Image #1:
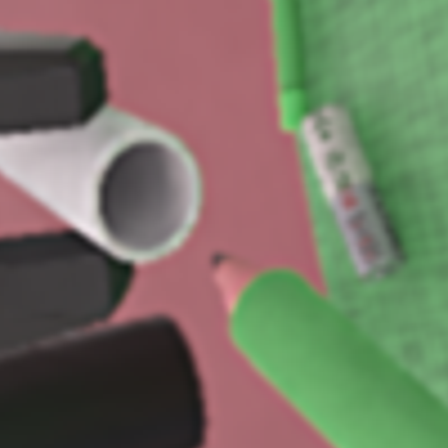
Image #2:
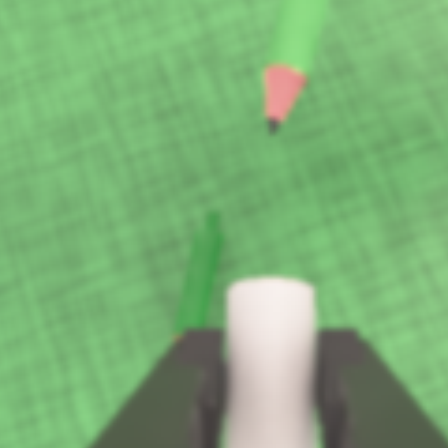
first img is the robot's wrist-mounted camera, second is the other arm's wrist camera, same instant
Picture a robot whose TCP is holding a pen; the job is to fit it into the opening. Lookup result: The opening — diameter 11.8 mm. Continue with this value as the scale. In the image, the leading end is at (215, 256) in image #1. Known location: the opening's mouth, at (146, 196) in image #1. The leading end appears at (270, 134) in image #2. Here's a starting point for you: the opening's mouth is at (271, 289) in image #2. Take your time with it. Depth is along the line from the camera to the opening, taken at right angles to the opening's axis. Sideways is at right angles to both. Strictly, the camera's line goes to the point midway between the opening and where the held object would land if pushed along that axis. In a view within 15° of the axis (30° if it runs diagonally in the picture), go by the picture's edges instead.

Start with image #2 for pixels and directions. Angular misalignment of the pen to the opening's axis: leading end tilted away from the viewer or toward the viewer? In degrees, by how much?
toward, 0.8°
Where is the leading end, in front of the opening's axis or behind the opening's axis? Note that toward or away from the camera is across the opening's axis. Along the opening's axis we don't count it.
in front
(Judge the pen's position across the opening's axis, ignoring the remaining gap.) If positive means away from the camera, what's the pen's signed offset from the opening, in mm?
-2.8 mm
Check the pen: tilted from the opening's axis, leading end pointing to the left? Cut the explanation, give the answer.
yes
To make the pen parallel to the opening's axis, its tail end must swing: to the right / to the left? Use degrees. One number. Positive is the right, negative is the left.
-13.0
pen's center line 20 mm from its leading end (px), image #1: (319, 359)
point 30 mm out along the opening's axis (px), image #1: (257, 258)
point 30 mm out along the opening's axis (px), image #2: (271, 121)
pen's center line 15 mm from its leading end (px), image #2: (289, 59)
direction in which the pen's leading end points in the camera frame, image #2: [-0.23, 0.92, -0.33]
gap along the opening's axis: 26.3 mm
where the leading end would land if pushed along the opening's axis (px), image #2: (270, 285)
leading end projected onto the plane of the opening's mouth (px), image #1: (123, 202)
